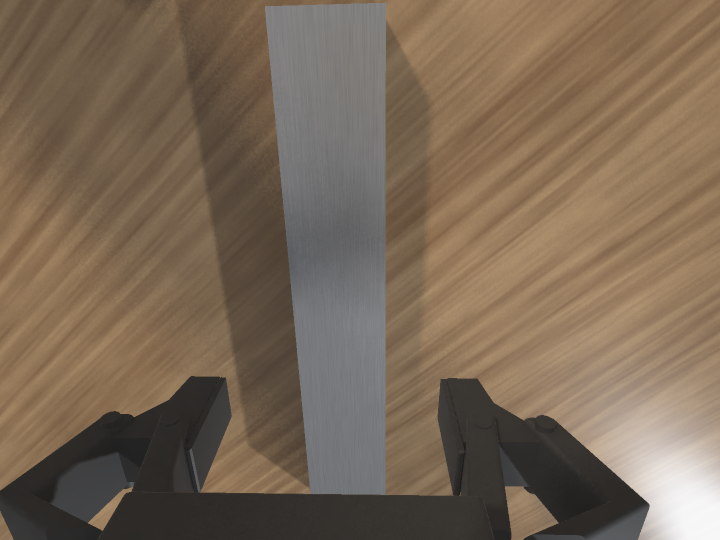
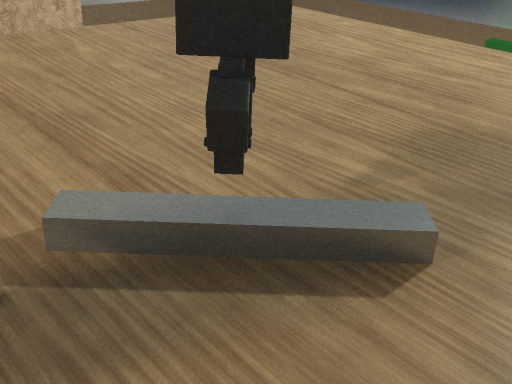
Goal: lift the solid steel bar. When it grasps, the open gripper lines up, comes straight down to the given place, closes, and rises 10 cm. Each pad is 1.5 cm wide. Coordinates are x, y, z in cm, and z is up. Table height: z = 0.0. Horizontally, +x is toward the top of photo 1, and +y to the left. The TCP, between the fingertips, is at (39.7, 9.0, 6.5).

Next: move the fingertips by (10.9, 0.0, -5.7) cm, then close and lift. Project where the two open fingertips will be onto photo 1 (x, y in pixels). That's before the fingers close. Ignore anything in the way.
(241, 4) and (436, 2)

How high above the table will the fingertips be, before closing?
0.8 cm

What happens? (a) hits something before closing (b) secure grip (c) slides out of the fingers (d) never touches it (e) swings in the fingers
e
